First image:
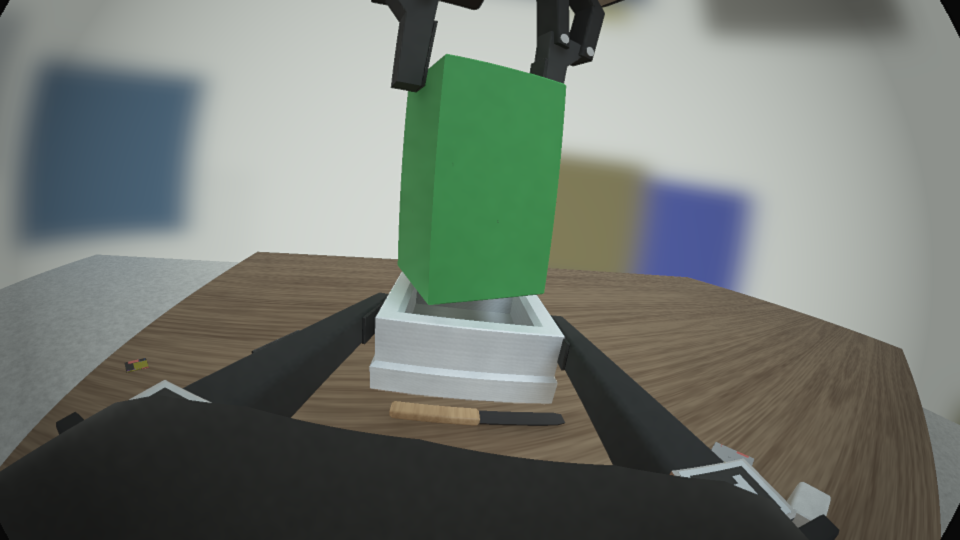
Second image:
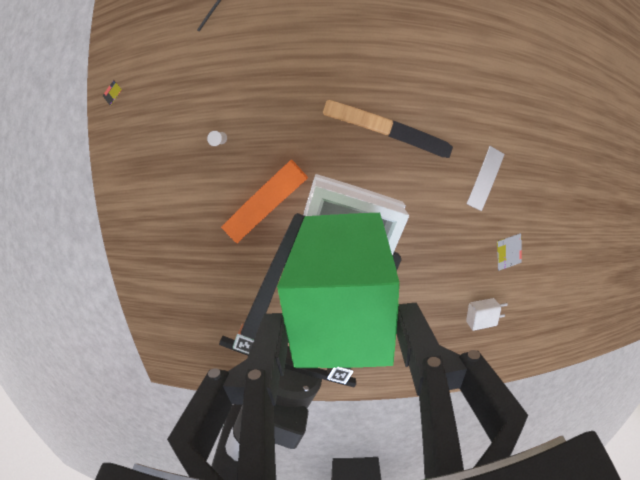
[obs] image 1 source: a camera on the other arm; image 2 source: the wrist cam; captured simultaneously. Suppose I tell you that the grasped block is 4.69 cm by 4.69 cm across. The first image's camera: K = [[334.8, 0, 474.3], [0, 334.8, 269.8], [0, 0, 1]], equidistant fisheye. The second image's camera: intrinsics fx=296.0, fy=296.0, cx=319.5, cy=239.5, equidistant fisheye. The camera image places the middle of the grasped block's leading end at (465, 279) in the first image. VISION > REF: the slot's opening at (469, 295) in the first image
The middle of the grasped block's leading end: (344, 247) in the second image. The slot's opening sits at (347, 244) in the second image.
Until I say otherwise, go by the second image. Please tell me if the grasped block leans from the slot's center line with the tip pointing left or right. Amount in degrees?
right, 3.4°
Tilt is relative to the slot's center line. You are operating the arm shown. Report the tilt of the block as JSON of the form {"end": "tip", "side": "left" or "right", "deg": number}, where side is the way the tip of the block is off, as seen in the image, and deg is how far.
{"end": "tip", "side": "right", "deg": 3.4}
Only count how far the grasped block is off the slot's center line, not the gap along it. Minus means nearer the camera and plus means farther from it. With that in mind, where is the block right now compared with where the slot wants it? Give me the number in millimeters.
-1.3 mm
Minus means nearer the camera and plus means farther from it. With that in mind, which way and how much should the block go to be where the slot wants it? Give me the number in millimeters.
+1.3 mm
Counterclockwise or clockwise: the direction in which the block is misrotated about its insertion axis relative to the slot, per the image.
counterclockwise
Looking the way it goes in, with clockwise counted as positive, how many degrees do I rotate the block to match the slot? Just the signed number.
+21.9
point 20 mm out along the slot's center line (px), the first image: (475, 249)
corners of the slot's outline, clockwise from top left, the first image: (418, 273), (515, 284), (537, 324), (403, 310)
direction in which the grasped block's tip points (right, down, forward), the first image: [-0.08, 0.96, 0.28]
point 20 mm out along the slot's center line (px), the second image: (349, 258)
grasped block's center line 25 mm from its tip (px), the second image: (343, 266)
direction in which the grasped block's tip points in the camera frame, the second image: [0.09, -0.41, 0.91]
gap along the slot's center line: 6.6 mm
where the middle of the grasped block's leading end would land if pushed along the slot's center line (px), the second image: (344, 243)
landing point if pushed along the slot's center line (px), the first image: (463, 294)
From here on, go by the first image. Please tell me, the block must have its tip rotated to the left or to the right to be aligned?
To the left.
